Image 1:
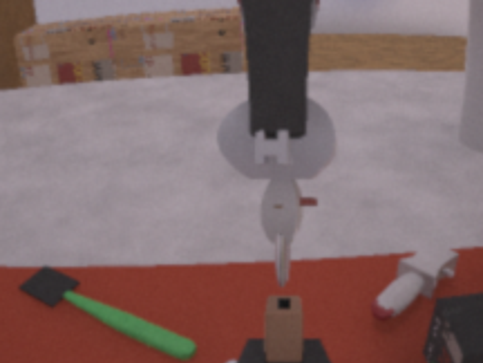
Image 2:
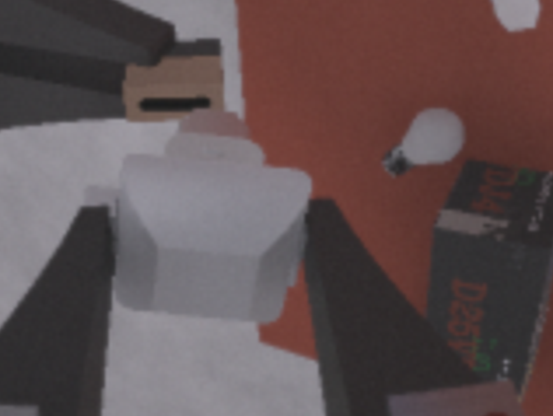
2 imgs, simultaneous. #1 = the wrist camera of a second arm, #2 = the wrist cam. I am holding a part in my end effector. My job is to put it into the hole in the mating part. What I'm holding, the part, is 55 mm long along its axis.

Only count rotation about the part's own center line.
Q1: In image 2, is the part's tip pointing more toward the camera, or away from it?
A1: away

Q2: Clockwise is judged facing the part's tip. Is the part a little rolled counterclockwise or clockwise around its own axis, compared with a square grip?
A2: counterclockwise
